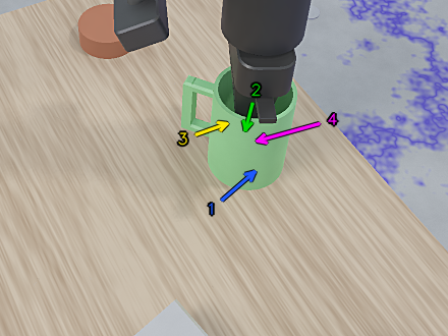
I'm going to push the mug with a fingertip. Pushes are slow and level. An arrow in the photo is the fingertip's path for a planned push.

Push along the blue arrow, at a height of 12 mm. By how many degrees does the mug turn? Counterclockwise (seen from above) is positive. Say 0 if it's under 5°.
42
